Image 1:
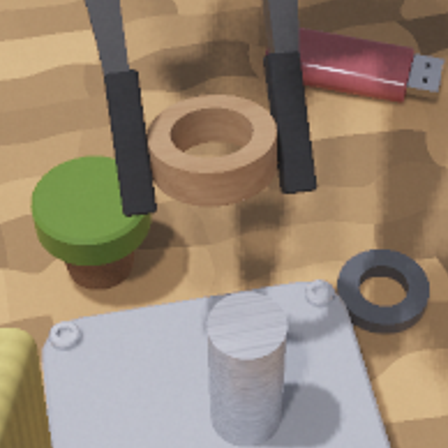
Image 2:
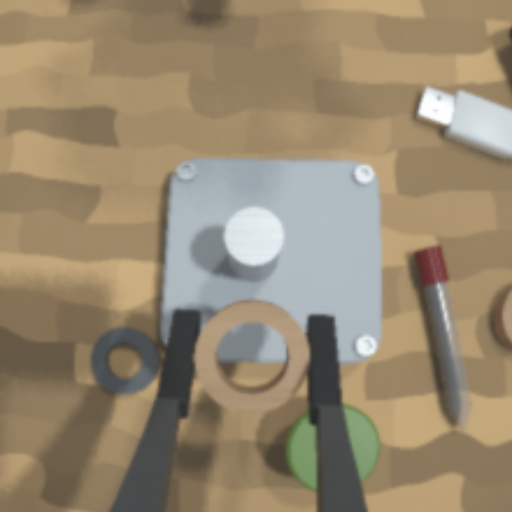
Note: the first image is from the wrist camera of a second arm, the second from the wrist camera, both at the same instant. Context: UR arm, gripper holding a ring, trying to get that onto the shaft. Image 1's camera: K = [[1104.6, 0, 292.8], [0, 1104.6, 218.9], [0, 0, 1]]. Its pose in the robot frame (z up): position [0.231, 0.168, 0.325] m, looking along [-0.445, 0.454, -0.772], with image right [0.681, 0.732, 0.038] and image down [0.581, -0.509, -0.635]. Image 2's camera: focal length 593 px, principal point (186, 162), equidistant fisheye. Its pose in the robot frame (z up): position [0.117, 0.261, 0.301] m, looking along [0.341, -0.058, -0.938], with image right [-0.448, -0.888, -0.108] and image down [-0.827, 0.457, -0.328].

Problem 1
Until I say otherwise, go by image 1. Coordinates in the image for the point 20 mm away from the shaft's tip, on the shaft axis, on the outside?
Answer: (247, 259)

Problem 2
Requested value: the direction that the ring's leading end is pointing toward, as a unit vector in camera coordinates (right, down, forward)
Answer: [0.02, 0.75, 0.66]

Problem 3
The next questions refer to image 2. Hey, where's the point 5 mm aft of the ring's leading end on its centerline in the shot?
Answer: (252, 356)

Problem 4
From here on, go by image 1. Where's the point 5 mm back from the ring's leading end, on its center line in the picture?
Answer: (213, 146)

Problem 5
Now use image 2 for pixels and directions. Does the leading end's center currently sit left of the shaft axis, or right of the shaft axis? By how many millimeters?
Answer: left, 1.2 mm

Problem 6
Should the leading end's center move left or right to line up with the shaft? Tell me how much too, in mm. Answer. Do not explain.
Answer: right, 1.2 mm

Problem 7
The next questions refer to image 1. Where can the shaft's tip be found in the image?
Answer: (247, 324)

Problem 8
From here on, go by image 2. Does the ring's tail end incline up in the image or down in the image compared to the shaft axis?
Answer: down

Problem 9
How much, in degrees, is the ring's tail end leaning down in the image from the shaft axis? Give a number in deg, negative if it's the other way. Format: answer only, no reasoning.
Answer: 10

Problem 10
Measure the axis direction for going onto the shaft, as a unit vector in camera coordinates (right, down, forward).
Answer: [0.11, 0.33, 0.94]

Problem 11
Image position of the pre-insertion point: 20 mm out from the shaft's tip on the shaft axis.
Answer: (254, 217)

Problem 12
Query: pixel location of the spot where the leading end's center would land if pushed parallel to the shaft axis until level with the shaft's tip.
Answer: (251, 353)

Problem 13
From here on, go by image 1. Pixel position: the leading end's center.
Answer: (214, 166)

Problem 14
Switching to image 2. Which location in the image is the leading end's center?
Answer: (251, 352)

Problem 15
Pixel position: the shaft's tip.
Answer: (254, 235)

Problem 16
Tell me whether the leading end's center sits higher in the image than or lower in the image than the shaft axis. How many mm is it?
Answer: lower, 29.9 mm

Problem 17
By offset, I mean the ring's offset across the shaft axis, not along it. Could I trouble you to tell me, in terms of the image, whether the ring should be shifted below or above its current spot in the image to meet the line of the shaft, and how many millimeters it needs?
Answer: Above, 29.9 mm

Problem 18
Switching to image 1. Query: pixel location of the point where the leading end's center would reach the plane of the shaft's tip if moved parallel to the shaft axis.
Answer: (215, 205)

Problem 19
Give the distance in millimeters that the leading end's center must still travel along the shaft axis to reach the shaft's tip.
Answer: 11.7 mm
